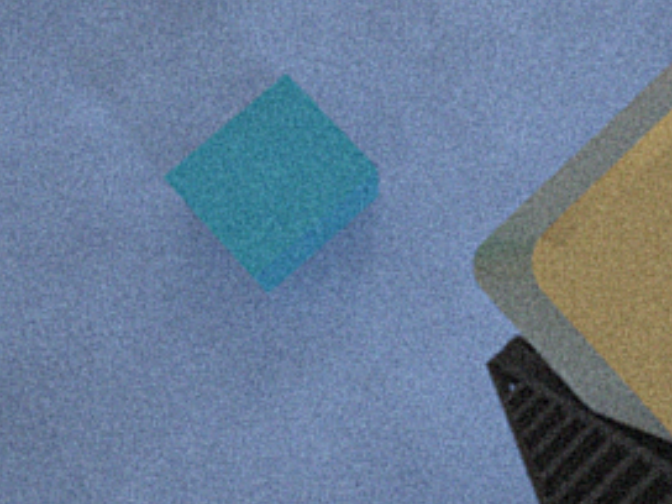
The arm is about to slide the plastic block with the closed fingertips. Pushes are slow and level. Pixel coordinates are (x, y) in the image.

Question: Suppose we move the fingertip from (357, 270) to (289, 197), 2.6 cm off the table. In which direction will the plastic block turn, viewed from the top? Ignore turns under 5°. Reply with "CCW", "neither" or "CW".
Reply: neither
